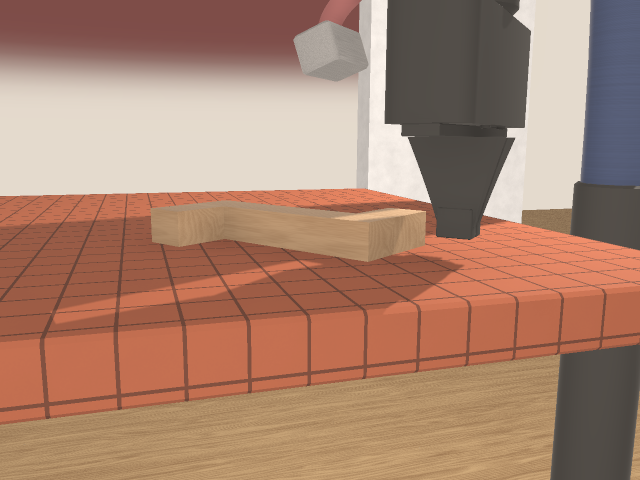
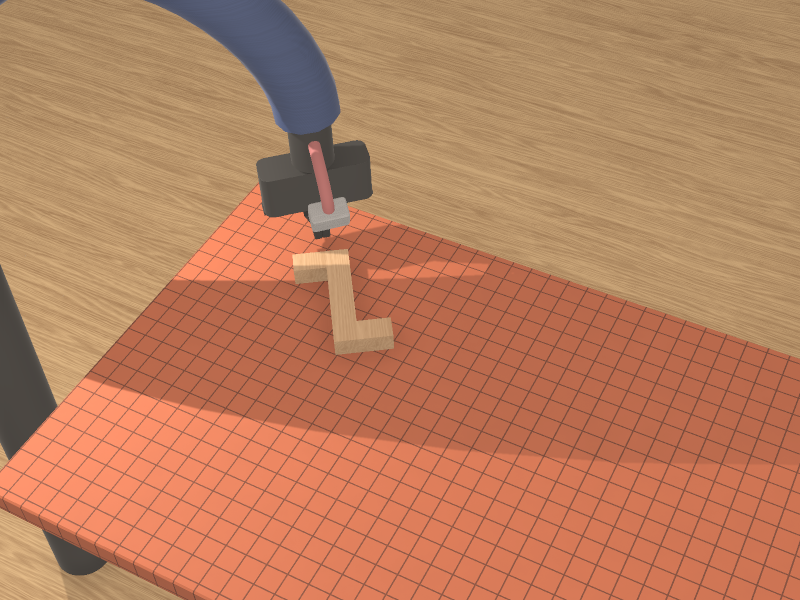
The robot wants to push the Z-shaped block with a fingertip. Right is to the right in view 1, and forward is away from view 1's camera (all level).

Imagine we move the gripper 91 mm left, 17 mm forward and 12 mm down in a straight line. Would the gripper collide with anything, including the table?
Yes.
